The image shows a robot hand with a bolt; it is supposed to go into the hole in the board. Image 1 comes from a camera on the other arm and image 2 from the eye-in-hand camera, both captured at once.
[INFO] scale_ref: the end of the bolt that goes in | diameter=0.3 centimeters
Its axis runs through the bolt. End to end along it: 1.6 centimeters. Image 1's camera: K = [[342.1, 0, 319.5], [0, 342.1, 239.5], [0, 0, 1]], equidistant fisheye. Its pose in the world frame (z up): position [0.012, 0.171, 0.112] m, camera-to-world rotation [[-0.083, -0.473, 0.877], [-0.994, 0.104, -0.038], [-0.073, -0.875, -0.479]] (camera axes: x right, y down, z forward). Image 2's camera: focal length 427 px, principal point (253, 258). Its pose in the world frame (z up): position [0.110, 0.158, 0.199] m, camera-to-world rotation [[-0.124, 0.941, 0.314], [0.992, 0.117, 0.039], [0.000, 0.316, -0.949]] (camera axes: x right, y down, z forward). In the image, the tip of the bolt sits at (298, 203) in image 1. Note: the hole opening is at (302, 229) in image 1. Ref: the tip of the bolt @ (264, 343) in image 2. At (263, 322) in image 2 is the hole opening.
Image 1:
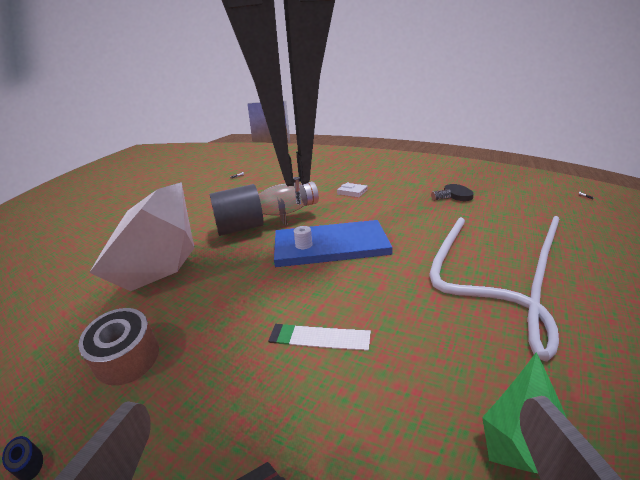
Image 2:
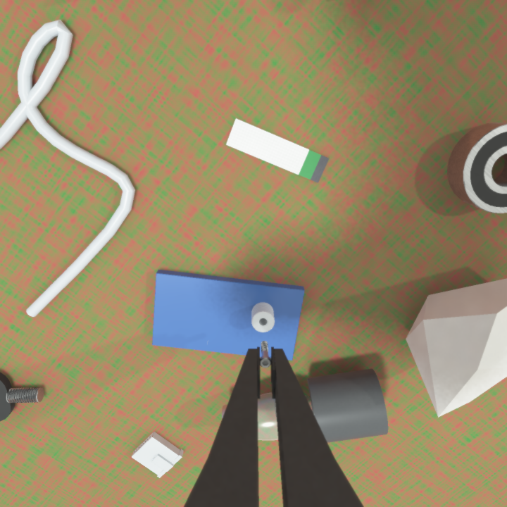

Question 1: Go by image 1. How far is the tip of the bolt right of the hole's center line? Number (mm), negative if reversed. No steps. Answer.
0
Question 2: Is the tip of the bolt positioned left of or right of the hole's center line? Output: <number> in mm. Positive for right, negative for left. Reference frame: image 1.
0
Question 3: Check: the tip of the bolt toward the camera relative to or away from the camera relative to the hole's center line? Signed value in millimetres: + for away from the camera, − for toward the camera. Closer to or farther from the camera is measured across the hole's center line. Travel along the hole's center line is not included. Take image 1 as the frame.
+2
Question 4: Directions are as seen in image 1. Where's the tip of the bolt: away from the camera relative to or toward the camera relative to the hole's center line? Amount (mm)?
away, 2 mm
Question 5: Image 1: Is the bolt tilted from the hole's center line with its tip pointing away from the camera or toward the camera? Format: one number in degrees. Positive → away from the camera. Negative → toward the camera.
+2
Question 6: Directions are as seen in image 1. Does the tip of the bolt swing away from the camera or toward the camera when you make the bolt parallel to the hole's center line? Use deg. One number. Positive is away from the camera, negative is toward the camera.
-2
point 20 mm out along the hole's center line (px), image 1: (299, 199)
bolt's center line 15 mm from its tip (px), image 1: (296, 180)
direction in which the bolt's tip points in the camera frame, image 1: [0.07, 0.86, 0.50]
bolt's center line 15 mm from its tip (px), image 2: (265, 361)
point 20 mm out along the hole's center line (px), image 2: (264, 343)
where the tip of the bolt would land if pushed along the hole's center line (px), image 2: (263, 325)
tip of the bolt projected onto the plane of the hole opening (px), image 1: (301, 228)
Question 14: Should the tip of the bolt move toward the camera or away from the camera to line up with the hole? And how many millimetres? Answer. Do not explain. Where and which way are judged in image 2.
toward, 2 mm
